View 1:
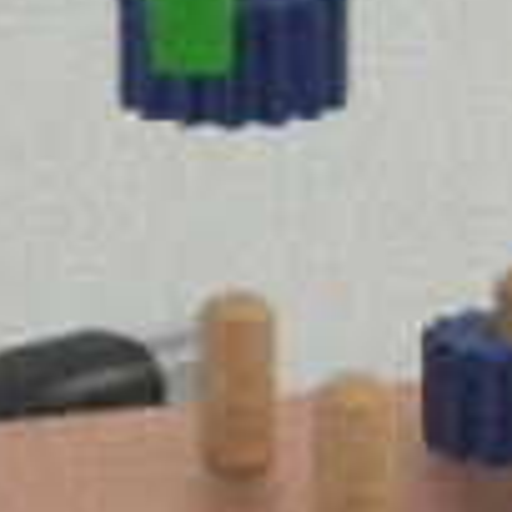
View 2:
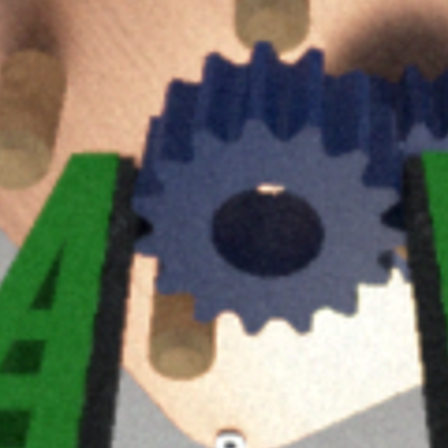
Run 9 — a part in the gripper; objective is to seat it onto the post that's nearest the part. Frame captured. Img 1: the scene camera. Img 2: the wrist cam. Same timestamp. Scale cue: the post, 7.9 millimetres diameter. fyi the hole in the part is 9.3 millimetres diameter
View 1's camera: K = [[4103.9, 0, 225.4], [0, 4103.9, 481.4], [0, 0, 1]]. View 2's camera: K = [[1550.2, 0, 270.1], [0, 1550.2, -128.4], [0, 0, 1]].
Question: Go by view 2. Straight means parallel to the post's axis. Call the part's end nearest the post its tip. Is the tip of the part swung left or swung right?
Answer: It's swung right.
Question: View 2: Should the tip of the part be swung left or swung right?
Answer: It should be swung left.
